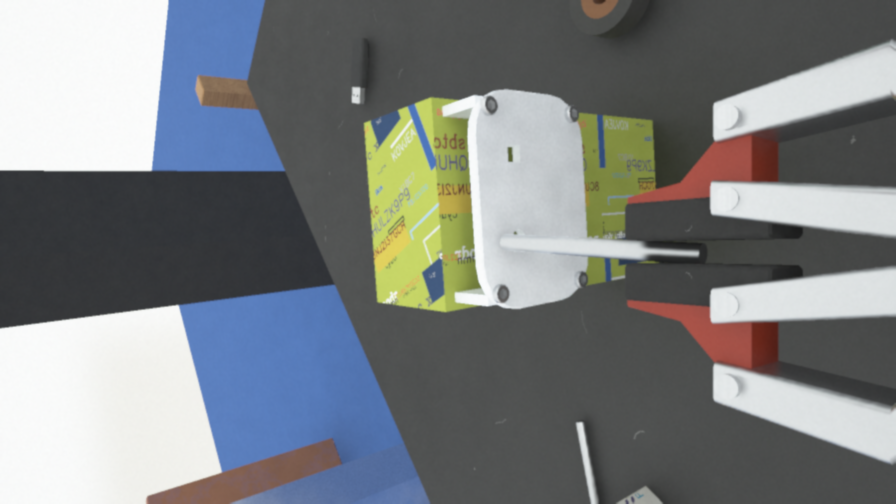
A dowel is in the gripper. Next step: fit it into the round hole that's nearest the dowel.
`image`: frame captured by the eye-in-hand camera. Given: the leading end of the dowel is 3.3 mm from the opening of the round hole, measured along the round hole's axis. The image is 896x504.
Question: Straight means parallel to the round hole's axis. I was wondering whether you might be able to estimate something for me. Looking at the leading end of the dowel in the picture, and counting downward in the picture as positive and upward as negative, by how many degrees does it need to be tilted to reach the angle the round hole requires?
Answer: +4°
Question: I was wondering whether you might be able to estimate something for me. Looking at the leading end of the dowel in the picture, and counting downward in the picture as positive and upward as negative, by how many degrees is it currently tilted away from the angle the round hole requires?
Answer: -4°
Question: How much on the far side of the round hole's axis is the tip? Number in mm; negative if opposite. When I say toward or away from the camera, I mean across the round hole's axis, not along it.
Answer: -8.5
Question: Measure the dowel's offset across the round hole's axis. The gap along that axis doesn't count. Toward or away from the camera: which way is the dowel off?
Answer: Toward the camera
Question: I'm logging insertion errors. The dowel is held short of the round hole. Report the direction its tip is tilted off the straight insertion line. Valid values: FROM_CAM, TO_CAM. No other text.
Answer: TO_CAM
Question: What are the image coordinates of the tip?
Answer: [505, 242]
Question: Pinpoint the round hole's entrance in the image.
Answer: [519, 238]
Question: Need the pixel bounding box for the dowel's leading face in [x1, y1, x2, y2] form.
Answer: [500, 233, 510, 250]
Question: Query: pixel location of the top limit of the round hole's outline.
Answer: [518, 229]
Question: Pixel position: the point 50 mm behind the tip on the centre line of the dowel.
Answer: [684, 253]
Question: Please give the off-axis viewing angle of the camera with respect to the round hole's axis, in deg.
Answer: 45 deg
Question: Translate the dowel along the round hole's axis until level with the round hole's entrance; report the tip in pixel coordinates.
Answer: [497, 242]
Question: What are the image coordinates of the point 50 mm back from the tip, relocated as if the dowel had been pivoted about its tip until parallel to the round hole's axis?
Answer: [671, 238]
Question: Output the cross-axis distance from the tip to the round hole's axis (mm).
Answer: 8.5 mm
